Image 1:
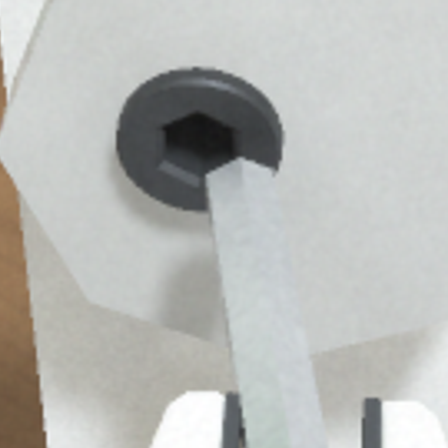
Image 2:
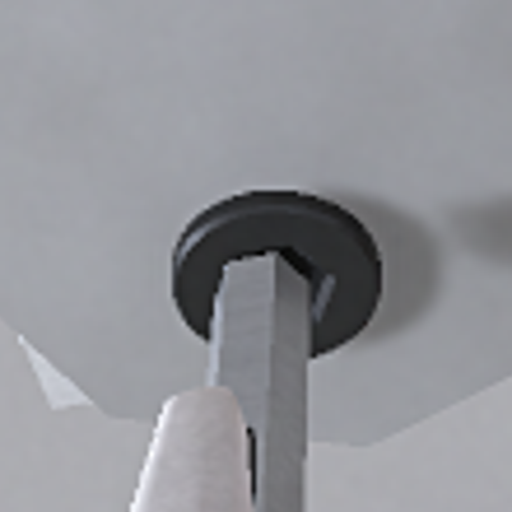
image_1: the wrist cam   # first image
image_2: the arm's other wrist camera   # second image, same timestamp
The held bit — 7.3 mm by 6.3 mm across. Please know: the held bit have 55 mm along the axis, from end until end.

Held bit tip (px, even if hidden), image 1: [239, 183]
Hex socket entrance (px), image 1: [198, 150]
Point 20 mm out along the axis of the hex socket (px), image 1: [180, 291]
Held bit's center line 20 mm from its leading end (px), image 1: [265, 337]
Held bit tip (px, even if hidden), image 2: [262, 290]
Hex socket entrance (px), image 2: [275, 289]
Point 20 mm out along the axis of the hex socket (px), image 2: [270, 479]
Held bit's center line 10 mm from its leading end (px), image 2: [257, 364]
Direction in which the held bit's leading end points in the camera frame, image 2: [0.06, -0.52, 0.85]
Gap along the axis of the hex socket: 4.7 mm
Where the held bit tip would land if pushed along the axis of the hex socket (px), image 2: [263, 248]
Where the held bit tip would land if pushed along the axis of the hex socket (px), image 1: [242, 152]
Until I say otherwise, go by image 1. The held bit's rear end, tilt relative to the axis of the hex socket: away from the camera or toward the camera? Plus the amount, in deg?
Away, 1°
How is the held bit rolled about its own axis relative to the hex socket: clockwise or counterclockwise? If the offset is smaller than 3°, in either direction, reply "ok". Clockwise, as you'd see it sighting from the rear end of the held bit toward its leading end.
ok
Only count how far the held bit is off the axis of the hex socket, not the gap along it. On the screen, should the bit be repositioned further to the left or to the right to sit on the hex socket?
It should be repositioned further to the left.
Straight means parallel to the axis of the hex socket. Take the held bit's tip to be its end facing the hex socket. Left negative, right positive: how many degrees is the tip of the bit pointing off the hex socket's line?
-10°
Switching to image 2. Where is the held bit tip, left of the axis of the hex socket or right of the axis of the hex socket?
Left
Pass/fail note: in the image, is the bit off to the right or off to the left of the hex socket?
Off to the left
